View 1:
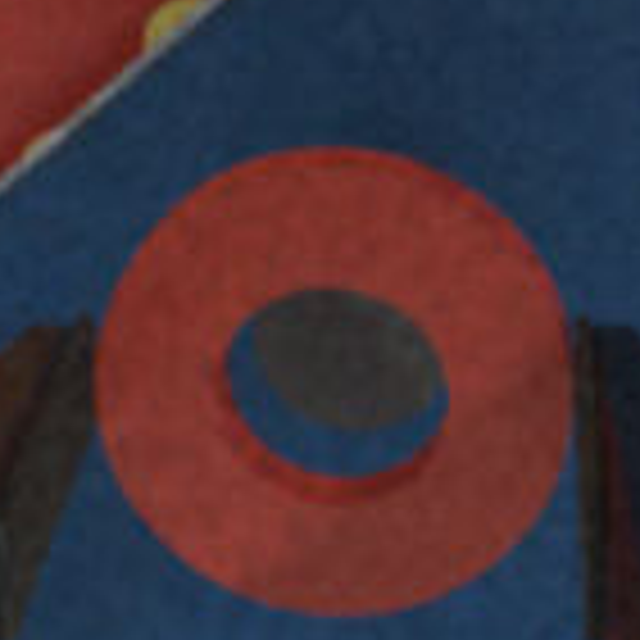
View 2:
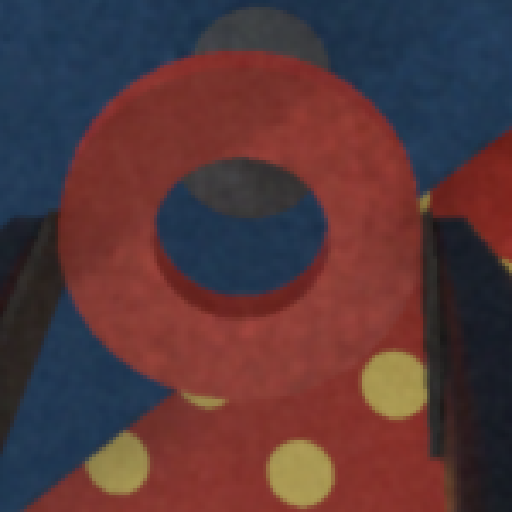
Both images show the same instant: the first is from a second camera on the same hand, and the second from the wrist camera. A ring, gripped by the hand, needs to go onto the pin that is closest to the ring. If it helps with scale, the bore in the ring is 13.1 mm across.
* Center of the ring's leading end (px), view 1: (341, 371)
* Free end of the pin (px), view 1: (354, 336)
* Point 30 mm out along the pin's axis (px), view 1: (317, 540)
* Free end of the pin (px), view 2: (248, 147)
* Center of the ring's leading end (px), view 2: (242, 217)
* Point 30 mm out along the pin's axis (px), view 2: (222, 308)
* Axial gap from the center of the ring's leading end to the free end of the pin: 11 mm
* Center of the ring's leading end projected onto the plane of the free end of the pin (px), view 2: (250, 167)
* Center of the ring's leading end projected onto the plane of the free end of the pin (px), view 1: (352, 310)

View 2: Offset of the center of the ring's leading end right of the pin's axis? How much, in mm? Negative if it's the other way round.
0

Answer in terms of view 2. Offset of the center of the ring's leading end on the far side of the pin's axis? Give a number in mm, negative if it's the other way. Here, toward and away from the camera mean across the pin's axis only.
2

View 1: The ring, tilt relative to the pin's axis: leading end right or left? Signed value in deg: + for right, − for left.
2.7
